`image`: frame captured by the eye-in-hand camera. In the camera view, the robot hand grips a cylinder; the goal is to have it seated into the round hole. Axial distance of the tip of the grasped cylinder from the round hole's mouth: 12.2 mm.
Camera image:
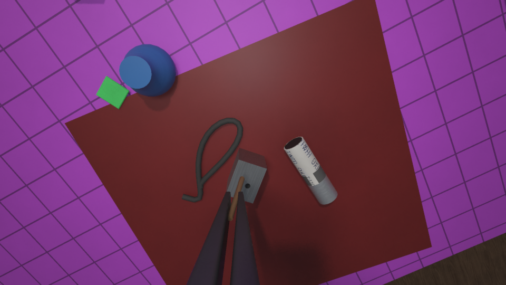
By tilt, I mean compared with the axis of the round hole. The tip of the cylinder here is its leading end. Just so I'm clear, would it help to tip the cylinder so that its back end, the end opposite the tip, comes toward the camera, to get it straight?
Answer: Yes
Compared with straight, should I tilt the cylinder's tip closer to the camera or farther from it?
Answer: Farther from the camera.
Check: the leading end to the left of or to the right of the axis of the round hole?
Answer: left
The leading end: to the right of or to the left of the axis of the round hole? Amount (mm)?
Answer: left, 4.7 mm
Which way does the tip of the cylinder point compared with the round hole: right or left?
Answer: Right
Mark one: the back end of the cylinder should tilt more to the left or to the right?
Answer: right
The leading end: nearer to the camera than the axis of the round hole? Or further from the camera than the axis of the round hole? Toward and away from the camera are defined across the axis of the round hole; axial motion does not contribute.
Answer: nearer
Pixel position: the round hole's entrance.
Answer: (247, 186)
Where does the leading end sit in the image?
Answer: (242, 178)
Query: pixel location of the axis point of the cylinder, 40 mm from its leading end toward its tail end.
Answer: (232, 209)
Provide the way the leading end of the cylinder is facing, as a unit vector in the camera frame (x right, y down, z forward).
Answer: [0.14, -0.43, 0.89]
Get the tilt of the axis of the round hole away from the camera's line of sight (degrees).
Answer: 27 degrees
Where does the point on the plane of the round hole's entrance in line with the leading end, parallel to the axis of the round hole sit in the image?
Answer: (242, 172)
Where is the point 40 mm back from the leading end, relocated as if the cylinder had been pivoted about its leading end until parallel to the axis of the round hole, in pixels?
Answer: (241, 202)
